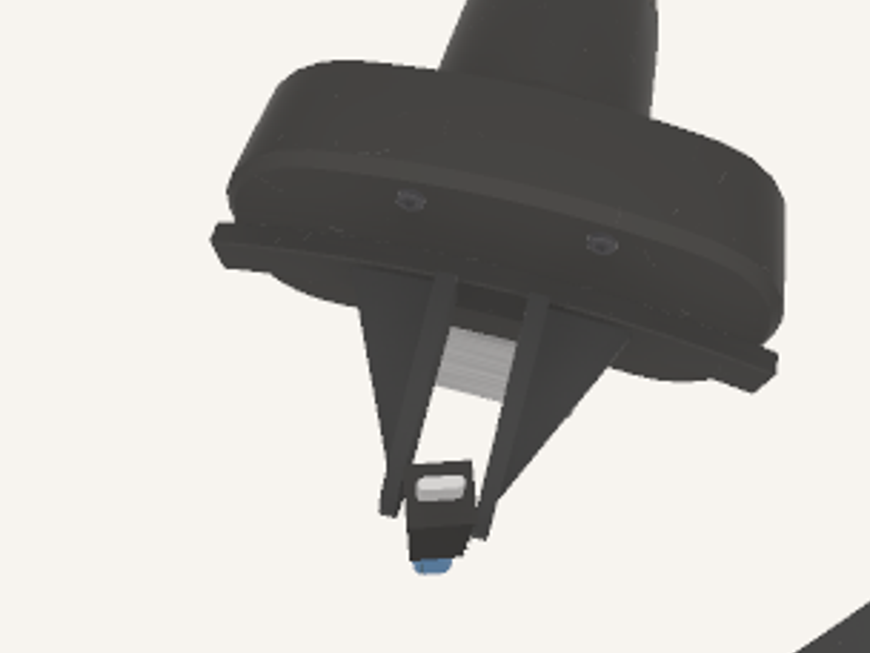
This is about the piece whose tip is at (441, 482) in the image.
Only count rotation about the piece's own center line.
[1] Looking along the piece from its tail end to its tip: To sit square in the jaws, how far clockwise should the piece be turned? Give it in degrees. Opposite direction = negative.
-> -19
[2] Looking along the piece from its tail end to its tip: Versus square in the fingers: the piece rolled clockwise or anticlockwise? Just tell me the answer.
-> Clockwise
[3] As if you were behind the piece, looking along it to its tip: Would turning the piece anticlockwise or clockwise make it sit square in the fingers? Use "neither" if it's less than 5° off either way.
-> Anticlockwise
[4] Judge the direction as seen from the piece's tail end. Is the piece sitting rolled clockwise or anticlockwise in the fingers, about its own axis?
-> Clockwise
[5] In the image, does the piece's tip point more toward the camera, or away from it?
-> Toward
